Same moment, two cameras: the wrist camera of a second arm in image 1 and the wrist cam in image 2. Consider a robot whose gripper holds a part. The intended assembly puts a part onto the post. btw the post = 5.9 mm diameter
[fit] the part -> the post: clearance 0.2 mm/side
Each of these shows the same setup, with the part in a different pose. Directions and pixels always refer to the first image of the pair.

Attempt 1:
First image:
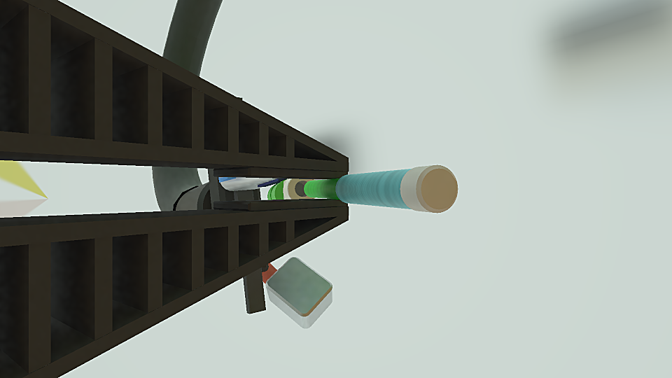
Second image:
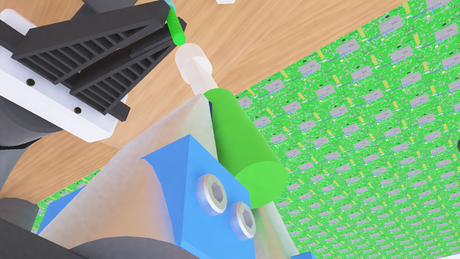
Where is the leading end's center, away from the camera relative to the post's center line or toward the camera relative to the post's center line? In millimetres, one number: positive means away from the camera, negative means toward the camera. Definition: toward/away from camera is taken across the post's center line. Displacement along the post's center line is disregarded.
1.2
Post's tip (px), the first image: (312, 189)

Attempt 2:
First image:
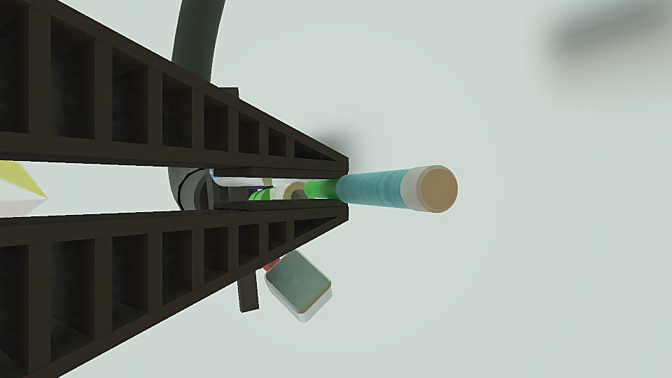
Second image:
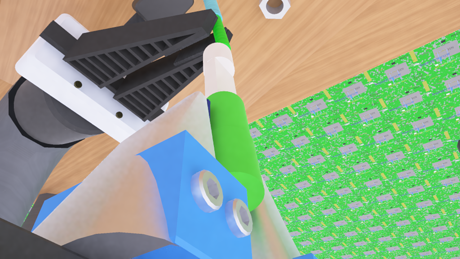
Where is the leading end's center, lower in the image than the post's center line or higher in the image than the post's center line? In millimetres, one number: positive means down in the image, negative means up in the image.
3.2
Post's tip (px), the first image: (312, 189)

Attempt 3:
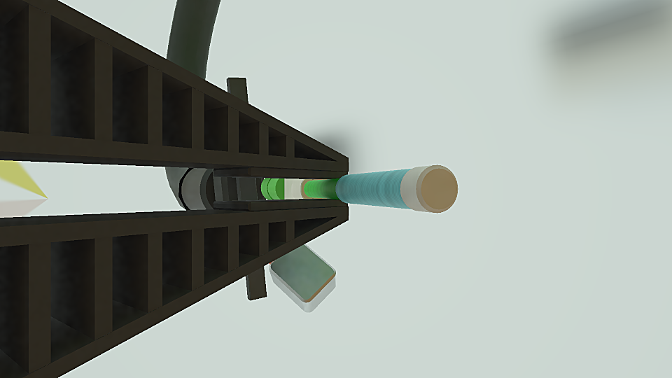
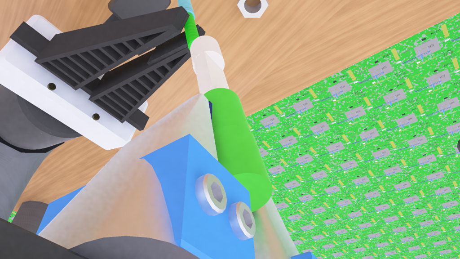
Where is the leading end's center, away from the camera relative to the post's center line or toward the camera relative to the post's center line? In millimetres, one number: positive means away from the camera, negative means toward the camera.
4.2
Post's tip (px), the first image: (312, 189)

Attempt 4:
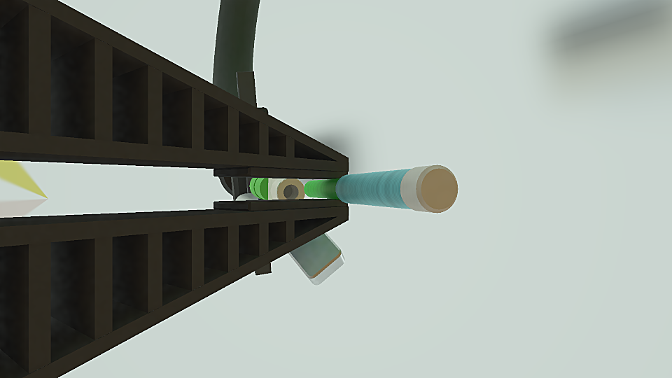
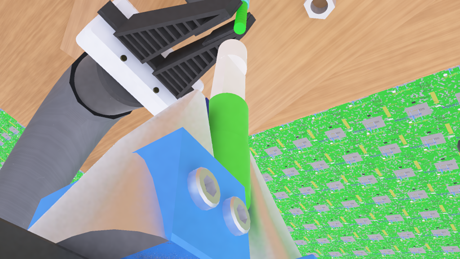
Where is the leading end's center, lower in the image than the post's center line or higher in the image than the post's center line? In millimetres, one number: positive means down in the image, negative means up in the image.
1.4
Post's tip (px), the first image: (312, 189)

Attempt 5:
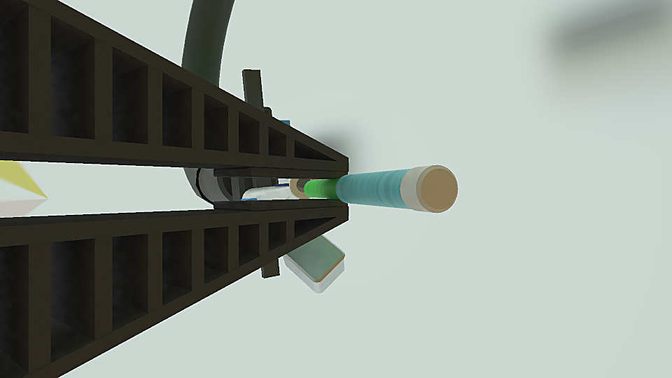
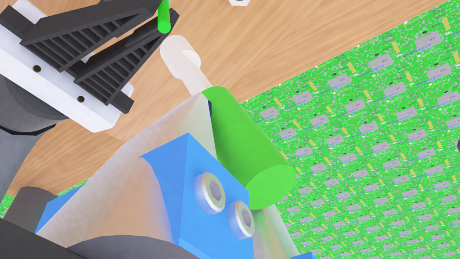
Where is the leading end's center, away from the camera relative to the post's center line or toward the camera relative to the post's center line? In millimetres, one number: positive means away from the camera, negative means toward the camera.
3.5
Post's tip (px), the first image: (312, 189)

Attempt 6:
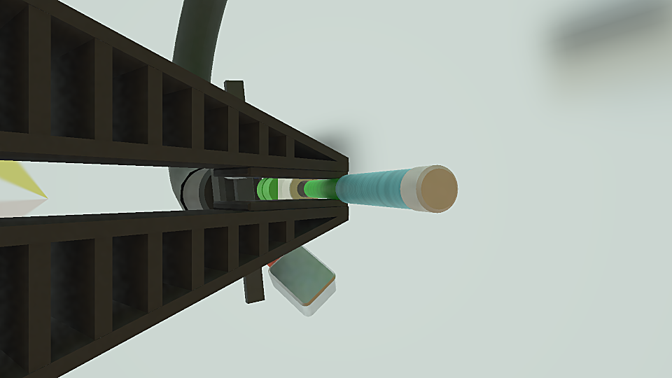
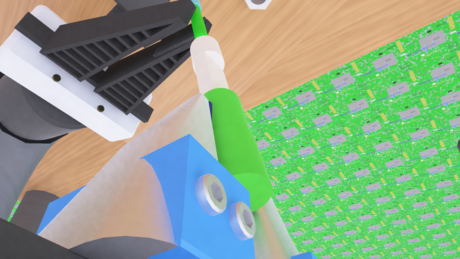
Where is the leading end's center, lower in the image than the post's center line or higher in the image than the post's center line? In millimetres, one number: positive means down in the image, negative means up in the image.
0.0
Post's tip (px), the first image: (312, 189)
